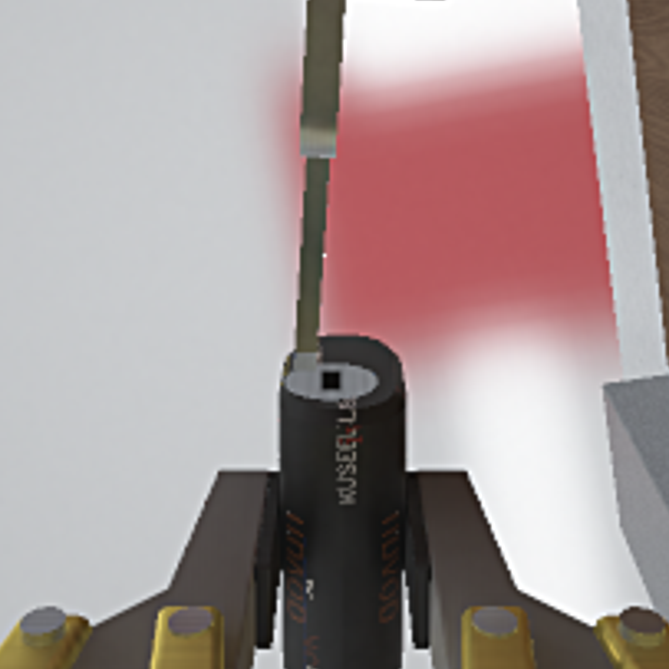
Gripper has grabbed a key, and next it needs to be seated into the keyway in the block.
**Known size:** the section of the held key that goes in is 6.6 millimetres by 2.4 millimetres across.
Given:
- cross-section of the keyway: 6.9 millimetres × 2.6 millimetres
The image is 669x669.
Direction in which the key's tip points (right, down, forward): [-0.07, 0.97, 0.25]
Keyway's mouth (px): (331, 381)
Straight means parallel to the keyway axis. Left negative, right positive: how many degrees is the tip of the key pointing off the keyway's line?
-4.0°
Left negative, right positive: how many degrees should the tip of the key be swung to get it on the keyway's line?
4.0°
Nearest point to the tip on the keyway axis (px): (330, 308)
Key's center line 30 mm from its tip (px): (322, 92)
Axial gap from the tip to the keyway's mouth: 10.2 mm
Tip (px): (305, 367)
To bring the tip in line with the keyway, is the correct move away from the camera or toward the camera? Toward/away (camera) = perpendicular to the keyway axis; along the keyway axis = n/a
Away
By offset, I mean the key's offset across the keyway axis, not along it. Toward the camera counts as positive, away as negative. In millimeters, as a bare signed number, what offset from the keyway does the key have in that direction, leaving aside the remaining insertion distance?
20.5
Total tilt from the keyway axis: 4.0°
